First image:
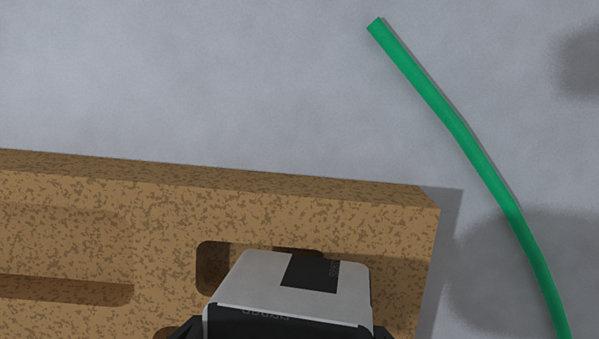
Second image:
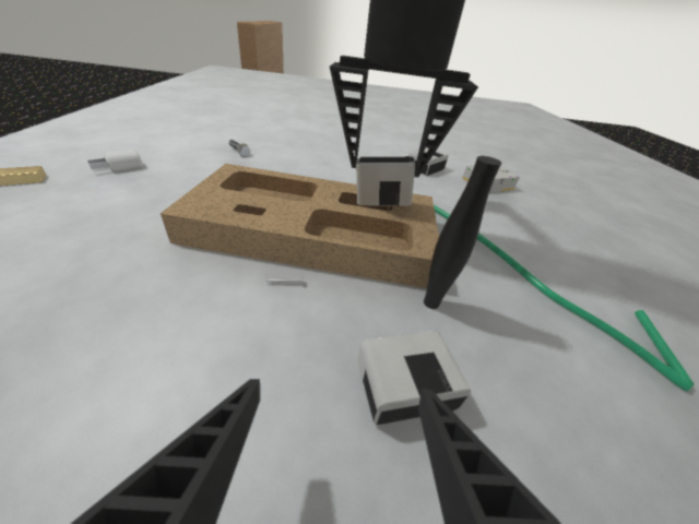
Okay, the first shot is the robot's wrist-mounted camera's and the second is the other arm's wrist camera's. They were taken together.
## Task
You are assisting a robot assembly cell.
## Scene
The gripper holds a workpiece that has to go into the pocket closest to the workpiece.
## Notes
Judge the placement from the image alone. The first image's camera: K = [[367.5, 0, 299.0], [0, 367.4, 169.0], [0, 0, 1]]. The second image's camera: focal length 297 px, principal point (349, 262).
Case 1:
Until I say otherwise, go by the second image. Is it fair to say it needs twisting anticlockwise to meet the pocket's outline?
No
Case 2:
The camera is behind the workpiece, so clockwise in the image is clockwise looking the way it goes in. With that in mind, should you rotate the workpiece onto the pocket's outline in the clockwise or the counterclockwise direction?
Rotate it in the clockwise direction.
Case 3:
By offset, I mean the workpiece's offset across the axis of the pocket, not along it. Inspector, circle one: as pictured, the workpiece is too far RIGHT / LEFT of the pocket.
Right
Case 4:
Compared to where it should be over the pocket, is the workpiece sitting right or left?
right
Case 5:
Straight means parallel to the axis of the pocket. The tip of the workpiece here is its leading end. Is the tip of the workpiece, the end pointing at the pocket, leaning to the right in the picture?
Yes
